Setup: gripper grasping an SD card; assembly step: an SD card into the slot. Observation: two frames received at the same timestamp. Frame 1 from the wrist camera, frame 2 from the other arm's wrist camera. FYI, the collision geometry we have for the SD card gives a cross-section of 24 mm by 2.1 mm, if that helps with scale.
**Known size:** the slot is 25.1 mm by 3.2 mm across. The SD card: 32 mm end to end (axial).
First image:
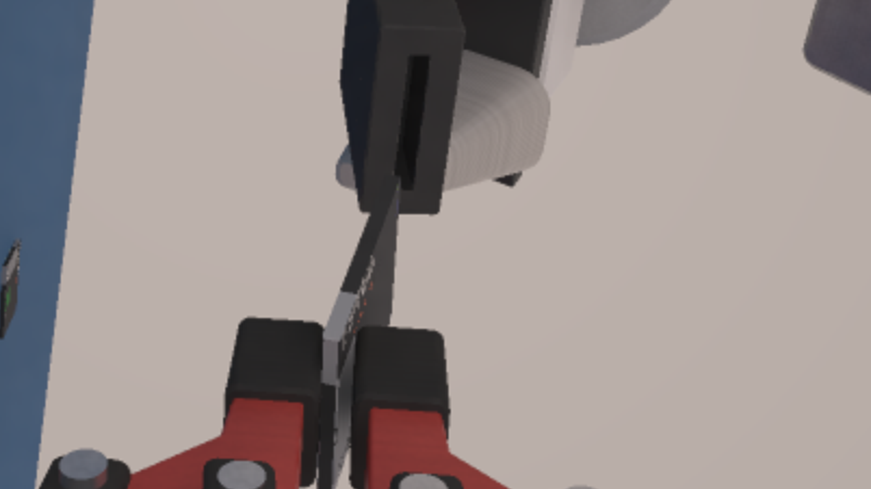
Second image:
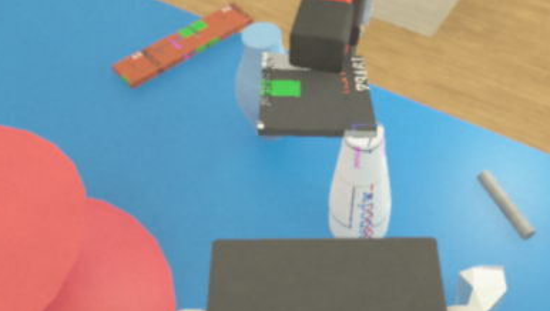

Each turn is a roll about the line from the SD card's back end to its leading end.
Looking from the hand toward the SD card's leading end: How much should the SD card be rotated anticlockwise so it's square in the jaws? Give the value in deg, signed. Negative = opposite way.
-0.5
